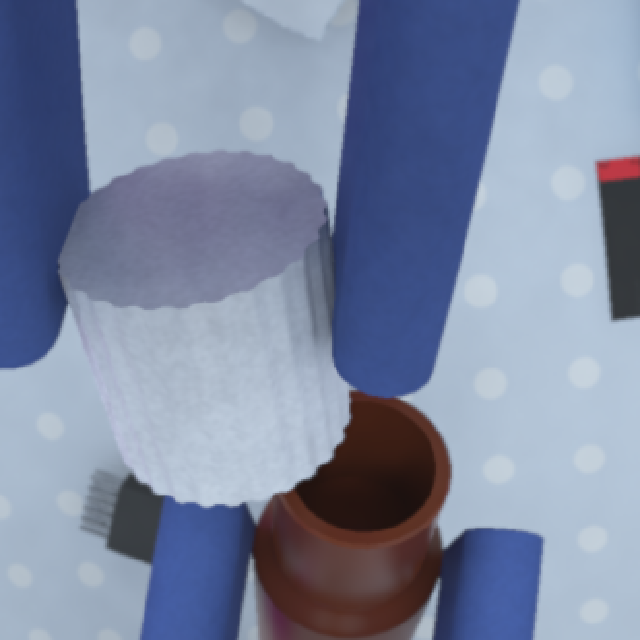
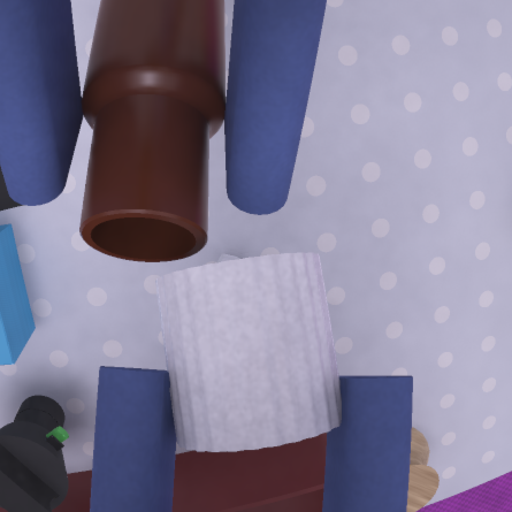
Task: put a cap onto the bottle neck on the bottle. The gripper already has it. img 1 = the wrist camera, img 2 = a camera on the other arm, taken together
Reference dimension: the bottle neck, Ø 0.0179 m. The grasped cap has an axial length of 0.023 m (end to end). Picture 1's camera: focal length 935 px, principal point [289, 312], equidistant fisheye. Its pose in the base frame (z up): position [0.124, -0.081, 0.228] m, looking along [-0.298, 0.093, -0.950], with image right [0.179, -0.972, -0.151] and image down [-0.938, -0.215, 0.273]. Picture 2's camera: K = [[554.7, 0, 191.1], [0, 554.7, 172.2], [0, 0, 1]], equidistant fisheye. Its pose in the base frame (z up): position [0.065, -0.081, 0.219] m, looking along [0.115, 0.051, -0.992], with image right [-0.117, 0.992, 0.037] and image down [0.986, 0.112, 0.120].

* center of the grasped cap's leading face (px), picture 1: [232, 415]
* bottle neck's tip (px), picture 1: [363, 464]
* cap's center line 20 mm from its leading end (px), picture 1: [194, 249]
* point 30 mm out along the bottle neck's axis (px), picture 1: [394, 274]
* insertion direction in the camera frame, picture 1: [-0.01, 0.59, 0.80]
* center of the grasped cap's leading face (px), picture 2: [237, 269]
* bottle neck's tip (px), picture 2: [143, 240]
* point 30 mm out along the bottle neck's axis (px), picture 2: [129, 460]
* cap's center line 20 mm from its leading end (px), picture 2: [258, 411]
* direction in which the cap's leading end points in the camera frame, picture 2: [-0.13, -0.95, 0.29]
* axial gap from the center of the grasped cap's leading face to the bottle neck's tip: 3.3 mm
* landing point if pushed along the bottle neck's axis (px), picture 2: [237, 248]
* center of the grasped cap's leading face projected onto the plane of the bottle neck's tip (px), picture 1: [234, 431]

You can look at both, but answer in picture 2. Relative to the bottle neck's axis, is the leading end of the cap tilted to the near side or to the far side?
near side

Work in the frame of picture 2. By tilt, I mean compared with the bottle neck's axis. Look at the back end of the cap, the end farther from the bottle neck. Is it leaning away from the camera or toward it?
Away

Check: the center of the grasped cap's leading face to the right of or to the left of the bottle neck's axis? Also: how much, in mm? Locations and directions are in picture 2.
right, 13.3 mm

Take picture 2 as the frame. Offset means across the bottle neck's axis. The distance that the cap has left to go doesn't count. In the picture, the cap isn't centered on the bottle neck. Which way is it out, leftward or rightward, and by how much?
Rightward, 13.3 mm

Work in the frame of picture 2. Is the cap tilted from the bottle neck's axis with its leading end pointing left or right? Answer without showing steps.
left

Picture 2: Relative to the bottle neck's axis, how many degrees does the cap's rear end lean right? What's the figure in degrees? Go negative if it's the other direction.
+9.5

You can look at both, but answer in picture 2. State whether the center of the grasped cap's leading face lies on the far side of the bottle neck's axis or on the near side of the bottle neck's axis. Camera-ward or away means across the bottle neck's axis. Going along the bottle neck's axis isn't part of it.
far side

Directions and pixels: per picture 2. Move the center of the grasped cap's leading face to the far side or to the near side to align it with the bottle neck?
near side

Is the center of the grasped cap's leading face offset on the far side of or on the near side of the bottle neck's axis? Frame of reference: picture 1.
far side
